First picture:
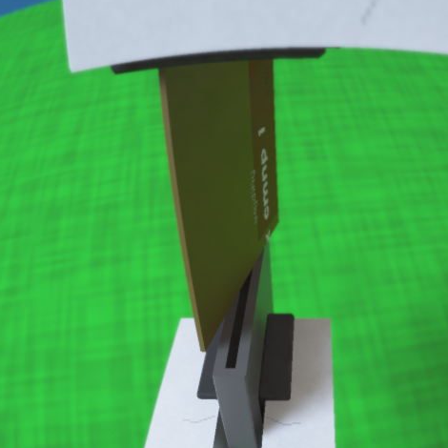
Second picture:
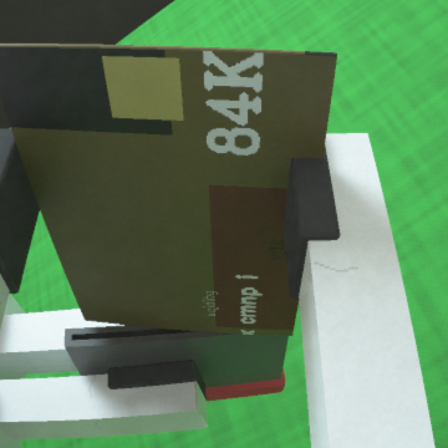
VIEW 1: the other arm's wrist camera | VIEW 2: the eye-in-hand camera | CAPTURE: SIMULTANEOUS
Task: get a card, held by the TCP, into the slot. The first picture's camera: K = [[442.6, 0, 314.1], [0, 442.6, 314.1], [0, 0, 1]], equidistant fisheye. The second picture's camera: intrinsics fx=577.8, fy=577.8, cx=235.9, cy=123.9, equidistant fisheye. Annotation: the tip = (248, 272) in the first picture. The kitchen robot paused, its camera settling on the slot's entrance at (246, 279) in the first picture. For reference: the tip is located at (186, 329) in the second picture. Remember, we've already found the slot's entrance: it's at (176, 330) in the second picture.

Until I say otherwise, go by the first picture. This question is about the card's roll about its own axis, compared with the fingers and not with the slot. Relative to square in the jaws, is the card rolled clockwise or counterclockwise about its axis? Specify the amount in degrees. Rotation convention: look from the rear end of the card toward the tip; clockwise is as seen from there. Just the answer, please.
4° clockwise

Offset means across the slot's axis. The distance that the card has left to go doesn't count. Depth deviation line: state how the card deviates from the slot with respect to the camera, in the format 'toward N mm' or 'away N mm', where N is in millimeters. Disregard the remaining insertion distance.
away 3 mm

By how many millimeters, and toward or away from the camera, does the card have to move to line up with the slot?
3 mm toward the camera.

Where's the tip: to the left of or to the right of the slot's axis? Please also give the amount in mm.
0 mm

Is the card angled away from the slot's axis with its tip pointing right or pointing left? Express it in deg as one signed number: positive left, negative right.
0

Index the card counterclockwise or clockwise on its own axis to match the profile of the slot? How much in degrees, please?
11° counterclockwise

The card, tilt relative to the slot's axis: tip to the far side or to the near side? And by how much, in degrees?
0°
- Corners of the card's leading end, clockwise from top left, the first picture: (274, 224), (277, 224), (208, 348), (203, 347)
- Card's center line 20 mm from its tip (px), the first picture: (240, 184)
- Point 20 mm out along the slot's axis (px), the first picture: (238, 190)
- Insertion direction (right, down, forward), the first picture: [0.00, 0.81, 0.58]
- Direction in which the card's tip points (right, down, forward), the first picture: [0.00, 0.81, 0.58]
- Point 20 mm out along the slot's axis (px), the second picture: (168, 290)
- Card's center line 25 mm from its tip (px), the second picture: (179, 277)
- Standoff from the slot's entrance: 0 mm
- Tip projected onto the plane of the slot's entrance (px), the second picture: (186, 329)
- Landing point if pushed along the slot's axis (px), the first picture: (248, 273)
